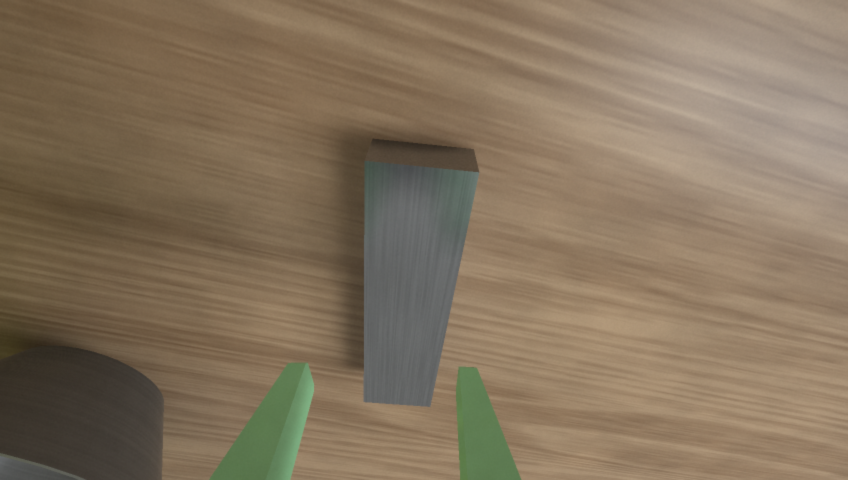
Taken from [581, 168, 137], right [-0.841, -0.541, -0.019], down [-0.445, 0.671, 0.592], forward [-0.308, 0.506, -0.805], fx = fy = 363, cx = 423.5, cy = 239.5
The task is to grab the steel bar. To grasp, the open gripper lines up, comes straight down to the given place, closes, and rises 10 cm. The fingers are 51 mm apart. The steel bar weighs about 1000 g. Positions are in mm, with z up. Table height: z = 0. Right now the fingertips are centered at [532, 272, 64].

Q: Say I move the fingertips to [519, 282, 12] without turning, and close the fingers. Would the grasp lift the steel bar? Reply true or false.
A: true

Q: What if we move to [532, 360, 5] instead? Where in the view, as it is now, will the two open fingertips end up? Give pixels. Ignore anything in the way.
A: [281, 358] and [365, 360]

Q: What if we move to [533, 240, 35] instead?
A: [363, 262] and [501, 266]
